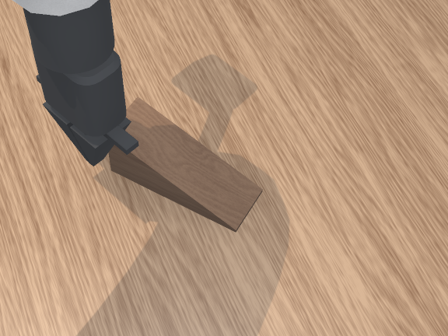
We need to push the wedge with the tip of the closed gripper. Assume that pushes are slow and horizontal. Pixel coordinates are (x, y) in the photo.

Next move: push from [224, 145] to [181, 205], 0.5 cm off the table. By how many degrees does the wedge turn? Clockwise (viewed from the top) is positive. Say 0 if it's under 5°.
51
